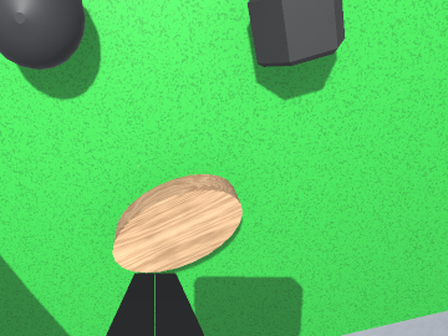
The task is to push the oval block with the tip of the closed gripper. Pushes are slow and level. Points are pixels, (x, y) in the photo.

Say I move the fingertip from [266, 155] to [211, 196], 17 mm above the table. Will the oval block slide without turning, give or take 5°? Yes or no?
Yes
